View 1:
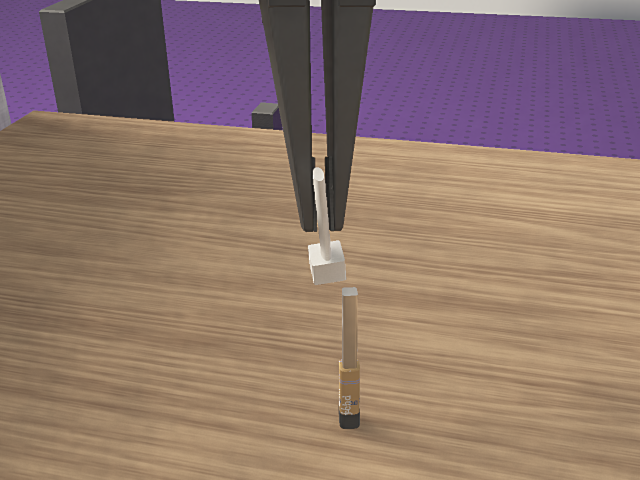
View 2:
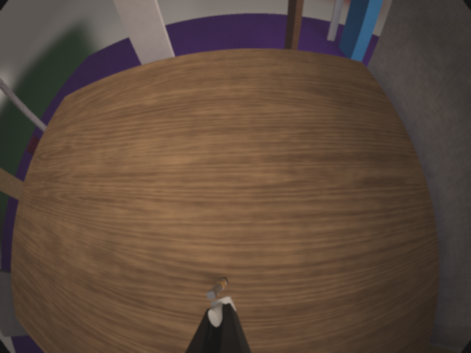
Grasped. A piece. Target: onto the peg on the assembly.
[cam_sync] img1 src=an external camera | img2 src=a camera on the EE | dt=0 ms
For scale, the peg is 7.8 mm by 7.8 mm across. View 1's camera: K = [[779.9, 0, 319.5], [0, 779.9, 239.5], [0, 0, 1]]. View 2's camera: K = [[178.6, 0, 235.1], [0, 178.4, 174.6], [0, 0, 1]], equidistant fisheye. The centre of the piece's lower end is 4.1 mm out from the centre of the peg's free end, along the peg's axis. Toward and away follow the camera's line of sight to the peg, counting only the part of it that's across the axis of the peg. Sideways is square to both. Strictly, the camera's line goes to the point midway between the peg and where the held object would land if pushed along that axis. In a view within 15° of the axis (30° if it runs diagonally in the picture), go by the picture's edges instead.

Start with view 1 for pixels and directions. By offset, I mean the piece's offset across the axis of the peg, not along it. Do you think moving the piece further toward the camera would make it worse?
No

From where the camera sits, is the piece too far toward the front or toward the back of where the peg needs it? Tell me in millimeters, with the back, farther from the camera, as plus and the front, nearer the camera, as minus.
+12 mm

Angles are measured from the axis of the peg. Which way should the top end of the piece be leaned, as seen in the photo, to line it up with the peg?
Right

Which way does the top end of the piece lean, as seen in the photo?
Left

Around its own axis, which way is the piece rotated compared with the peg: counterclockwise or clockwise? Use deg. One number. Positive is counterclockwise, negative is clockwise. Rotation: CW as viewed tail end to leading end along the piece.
+5

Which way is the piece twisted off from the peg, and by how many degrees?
Counterclockwise, 5°

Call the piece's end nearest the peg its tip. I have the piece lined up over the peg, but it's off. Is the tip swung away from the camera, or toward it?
Away from the camera.

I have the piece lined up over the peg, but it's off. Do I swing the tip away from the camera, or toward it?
Toward the camera.
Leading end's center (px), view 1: (327, 272)
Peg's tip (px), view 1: (349, 291)
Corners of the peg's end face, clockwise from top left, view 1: (341, 287), (356, 287), (358, 295), (342, 296)
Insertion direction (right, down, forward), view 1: [0.02, 0.87, 0.49]
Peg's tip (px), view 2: (210, 295)
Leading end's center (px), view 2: (224, 306)
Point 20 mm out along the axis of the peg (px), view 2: (206, 300)
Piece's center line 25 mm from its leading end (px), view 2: (221, 310)
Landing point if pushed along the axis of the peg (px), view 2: (225, 304)
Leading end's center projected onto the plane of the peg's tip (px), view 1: (328, 279)

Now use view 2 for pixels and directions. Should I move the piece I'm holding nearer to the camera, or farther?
I should move it nearer.

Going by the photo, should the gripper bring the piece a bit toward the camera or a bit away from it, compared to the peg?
A bit toward the camera, 1 mm.

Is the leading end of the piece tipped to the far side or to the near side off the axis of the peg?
Far side

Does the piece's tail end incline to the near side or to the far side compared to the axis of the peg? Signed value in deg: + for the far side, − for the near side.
-9
